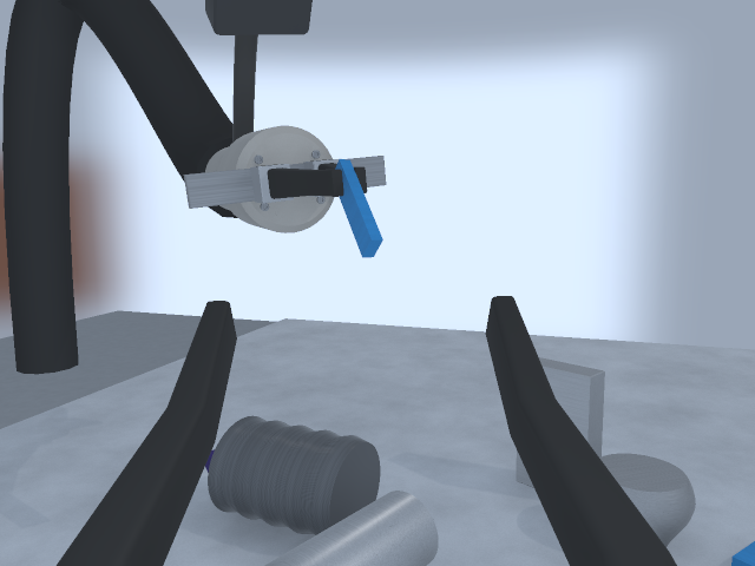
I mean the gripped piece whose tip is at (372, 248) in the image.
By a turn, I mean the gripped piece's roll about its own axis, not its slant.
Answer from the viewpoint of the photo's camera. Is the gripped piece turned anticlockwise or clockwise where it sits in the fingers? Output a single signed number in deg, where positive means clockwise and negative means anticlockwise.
6.5
